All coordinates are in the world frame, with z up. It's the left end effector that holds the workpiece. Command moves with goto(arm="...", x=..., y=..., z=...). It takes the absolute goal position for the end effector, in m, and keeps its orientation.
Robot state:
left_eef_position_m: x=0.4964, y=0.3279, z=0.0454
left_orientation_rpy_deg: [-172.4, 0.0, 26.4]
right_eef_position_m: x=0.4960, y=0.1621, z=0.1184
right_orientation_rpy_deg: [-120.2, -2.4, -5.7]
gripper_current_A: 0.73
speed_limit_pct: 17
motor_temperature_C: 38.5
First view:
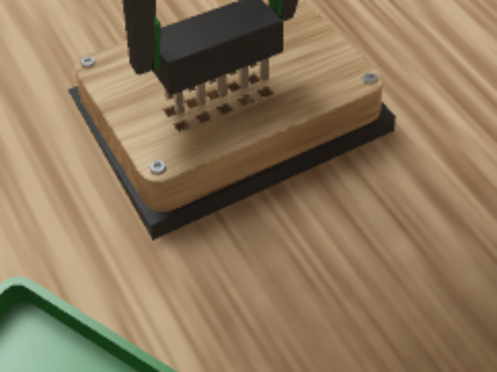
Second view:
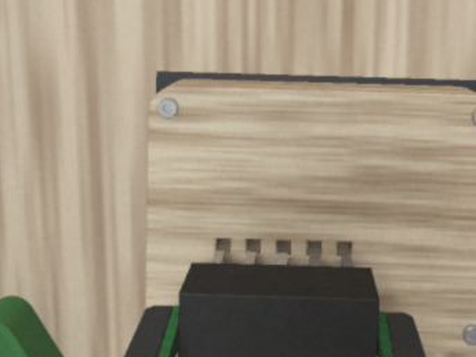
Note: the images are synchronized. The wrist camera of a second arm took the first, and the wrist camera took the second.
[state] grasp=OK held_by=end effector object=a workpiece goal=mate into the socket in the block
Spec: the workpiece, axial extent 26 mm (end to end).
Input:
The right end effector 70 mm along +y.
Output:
goto(arm="right", x=0.4960, y=0.2321, z=0.1184)
